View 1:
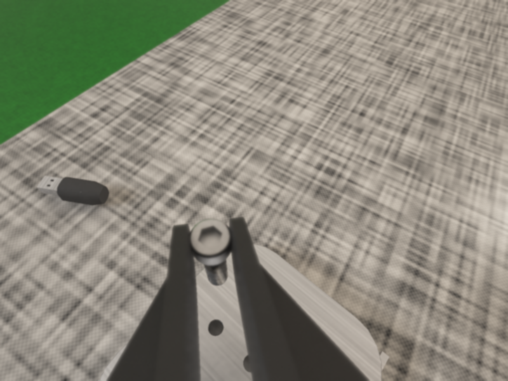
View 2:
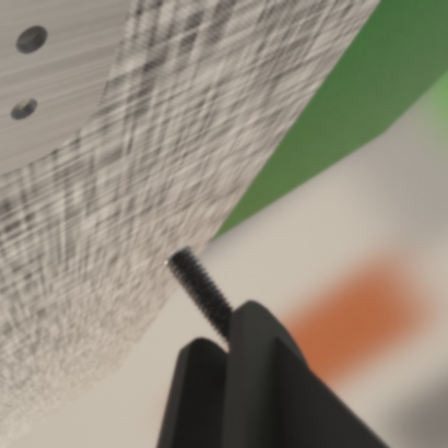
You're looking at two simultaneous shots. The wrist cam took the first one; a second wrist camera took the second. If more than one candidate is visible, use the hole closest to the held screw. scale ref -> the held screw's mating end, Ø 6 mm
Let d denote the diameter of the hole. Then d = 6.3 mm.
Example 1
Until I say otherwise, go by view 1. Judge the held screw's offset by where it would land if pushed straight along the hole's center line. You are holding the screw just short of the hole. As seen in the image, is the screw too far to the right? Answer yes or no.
Yes

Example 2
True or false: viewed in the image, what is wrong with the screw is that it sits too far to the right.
True

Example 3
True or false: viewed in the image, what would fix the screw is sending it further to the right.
False

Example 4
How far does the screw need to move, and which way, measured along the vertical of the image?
4.5 mm toward the bottom

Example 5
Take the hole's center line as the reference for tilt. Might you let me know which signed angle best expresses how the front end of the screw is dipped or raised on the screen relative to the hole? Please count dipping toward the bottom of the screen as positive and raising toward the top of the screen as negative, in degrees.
-3°
